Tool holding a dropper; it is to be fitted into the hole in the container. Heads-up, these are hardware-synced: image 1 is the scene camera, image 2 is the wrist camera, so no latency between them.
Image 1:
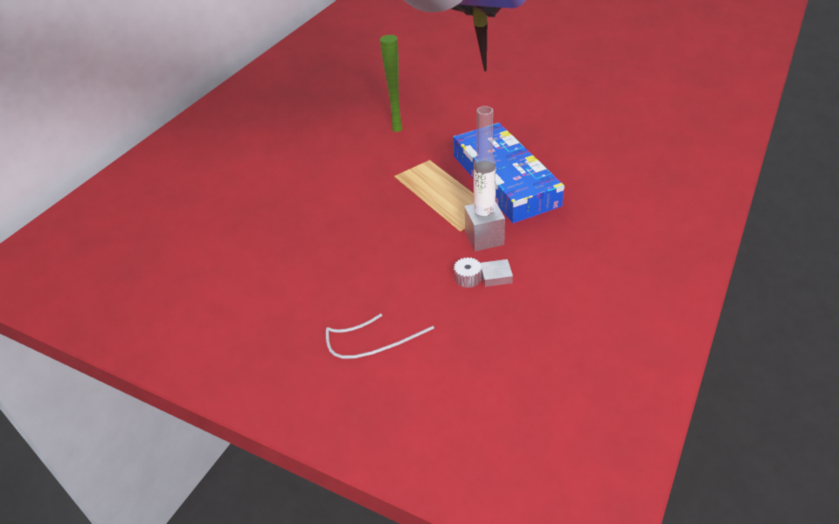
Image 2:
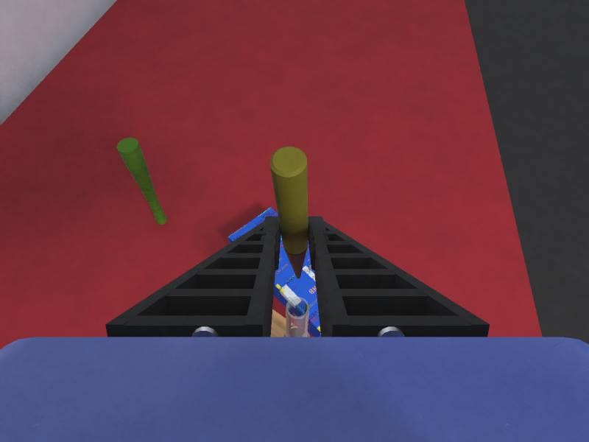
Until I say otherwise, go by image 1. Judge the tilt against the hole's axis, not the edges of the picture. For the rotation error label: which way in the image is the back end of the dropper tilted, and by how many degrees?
Left, 5°
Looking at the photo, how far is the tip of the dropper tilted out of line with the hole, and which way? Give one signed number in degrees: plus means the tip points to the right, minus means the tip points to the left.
5°
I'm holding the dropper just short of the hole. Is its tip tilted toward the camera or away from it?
Away from the camera.
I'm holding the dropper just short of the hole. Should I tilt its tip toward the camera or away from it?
Toward the camera.
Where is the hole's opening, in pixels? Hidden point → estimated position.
(484, 110)
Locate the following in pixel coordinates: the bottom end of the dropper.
(485, 70)
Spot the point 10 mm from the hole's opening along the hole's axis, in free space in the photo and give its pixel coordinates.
(484, 100)
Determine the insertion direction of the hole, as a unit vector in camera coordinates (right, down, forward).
[0.06, 0.73, 0.68]
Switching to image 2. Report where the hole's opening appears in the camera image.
(297, 307)
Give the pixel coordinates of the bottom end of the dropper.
(298, 276)
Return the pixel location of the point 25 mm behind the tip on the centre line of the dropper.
(297, 260)
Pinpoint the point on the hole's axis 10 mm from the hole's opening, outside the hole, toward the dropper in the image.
(297, 300)
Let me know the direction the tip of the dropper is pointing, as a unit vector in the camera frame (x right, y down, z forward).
[0.04, 0.46, 0.89]
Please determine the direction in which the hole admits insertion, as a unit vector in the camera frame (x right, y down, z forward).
[0.00, 0.60, 0.80]
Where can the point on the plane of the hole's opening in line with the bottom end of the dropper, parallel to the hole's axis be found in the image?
(297, 305)
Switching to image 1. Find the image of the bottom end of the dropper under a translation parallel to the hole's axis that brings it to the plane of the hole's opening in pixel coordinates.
(485, 109)
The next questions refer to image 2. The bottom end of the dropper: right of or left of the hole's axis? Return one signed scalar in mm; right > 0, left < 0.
0.0
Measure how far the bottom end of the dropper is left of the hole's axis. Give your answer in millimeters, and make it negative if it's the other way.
0.0
